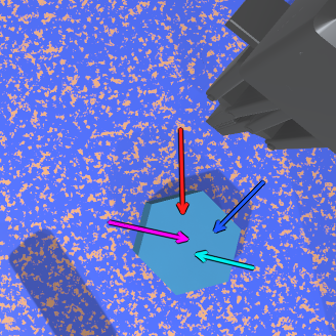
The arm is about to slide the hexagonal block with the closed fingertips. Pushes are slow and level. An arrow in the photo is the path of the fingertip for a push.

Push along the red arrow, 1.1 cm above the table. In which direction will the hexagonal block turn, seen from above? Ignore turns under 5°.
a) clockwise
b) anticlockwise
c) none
c
